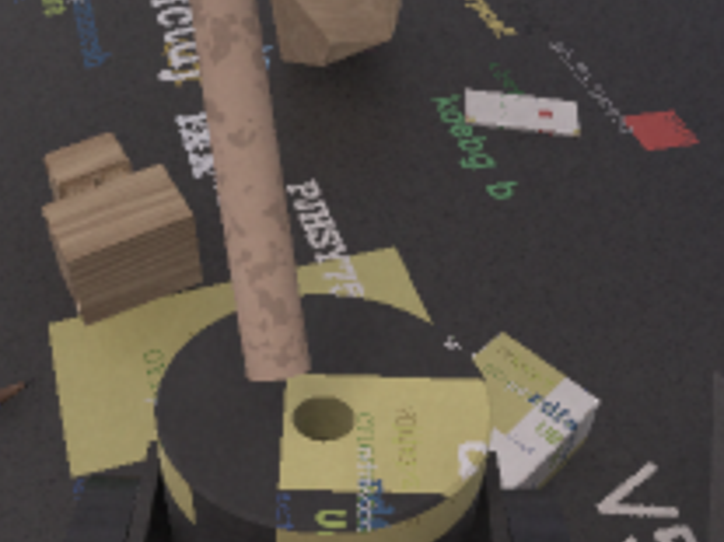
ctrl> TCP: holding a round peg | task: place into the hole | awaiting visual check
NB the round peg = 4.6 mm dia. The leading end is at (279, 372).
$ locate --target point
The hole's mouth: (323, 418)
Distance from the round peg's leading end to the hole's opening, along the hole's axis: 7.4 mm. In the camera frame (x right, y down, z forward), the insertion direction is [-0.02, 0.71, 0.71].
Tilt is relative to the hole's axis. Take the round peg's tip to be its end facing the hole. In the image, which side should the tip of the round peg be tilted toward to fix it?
Left
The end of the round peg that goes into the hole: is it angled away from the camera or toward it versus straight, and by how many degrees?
Toward the camera, 30°
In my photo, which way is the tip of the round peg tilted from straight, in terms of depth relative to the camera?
Toward the camera
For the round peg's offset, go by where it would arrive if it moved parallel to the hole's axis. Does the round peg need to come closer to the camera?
No.
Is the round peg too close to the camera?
Yes.
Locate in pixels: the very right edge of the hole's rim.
(355, 418)
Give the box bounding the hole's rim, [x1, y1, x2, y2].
[292, 396, 355, 441]
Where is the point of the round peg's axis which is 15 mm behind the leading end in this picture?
(247, 165)
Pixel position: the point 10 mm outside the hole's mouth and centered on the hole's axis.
(326, 321)
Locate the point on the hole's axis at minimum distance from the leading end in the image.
(326, 347)
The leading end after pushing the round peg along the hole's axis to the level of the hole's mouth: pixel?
(280, 443)
